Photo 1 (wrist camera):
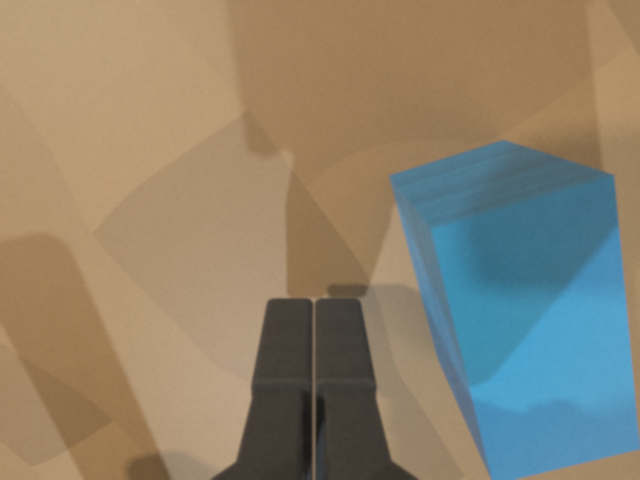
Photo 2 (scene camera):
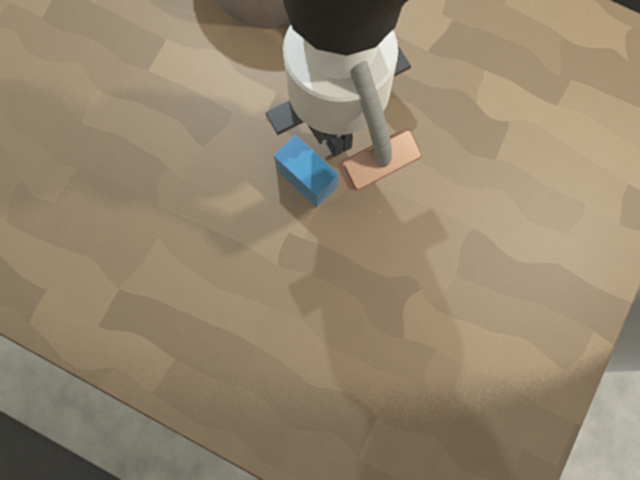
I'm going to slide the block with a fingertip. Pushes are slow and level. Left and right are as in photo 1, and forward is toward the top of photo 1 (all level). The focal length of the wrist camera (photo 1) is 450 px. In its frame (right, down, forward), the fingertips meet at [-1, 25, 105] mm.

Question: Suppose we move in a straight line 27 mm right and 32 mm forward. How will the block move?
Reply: It slides, and turns clockwise by about 30° (seen from above).
